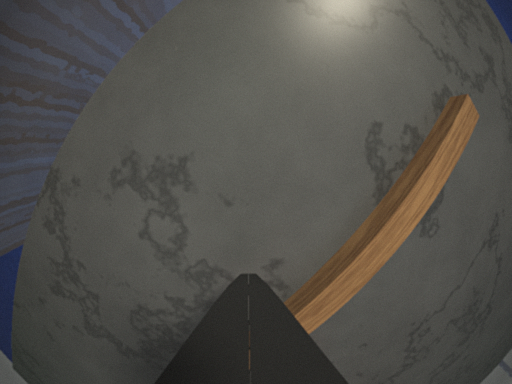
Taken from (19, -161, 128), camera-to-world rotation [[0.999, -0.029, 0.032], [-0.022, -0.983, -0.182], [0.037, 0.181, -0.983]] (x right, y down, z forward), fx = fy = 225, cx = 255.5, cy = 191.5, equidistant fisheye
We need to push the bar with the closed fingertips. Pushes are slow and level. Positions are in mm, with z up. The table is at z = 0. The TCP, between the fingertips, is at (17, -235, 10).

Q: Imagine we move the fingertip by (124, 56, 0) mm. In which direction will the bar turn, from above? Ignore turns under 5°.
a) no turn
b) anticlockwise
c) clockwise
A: c

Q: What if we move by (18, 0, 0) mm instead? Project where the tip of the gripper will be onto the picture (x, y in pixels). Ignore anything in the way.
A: (277, 275)
